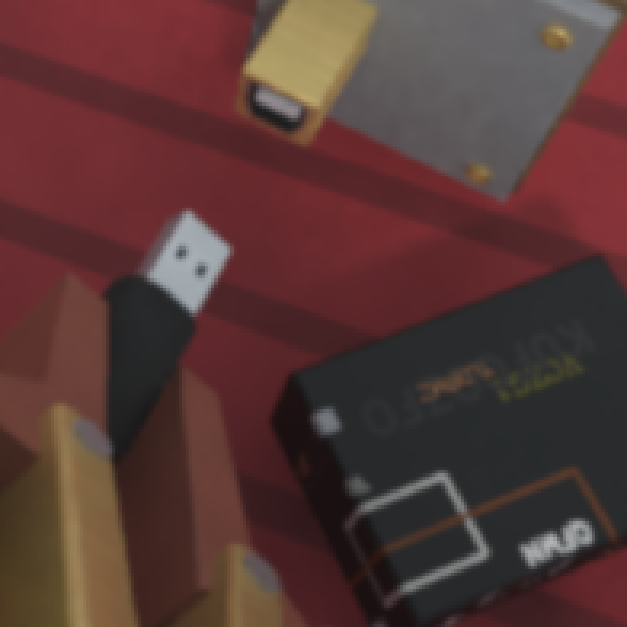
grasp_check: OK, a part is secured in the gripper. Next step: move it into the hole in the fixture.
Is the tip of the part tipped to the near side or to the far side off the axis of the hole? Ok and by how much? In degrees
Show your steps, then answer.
If it were straight, the part would be seen about 64° from end-on
It's seen about 59° from end-on
Its back end leans 64 - 59 = 5° to the near side, so its tip points to the far side
Answer: 5° to the far side
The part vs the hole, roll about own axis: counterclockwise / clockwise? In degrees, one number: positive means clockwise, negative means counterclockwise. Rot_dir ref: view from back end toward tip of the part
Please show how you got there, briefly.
Across its tip, its midline runs from [172, 216] to [216, 254]
Matched to the hole, that would run from [167, 222] to [221, 248]
So it's rolled about 29° clockwise
Answer: 29
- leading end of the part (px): [194, 235]
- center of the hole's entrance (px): [274, 109]
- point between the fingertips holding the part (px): [99, 377]
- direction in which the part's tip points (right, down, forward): [0.48, -0.73, 0.49]
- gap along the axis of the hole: 23.7 mm
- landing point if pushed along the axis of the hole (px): [275, 105]
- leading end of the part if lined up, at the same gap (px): [194, 239]
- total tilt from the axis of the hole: 5°
